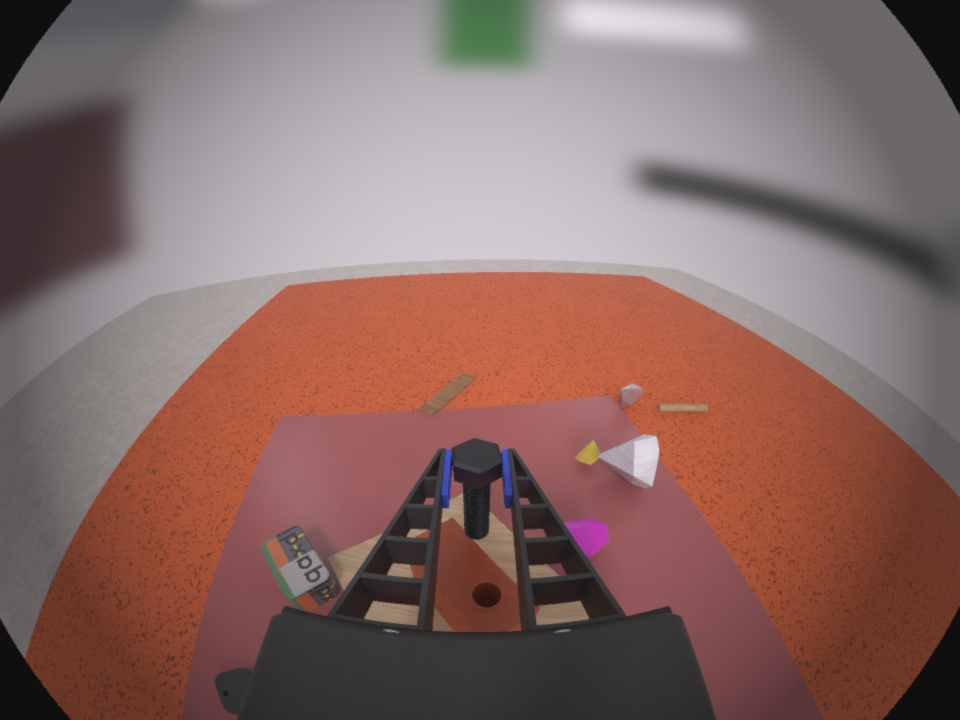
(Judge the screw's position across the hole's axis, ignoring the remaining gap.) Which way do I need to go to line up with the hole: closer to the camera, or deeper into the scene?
Closer to the camera.
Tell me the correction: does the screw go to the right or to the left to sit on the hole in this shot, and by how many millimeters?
To the right, 6.7 millimeters
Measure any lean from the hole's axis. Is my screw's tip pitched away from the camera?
No.
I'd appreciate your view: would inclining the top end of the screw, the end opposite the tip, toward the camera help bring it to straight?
Yes
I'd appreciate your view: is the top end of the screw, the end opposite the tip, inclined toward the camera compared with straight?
No
